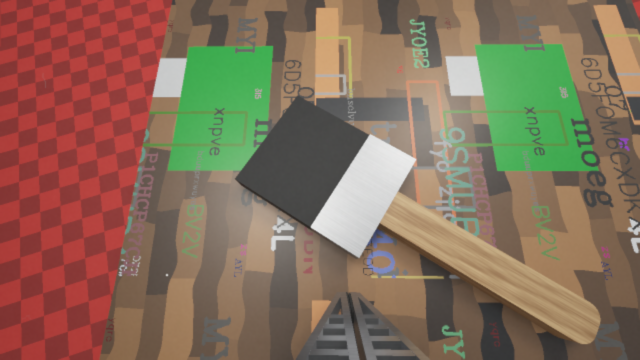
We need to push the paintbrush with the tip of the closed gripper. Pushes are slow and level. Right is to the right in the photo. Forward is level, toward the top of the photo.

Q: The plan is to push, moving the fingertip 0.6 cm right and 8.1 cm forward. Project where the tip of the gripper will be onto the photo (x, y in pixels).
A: (355, 134)

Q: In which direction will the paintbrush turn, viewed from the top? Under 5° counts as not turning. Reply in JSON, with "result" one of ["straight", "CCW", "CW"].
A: {"result": "CW"}
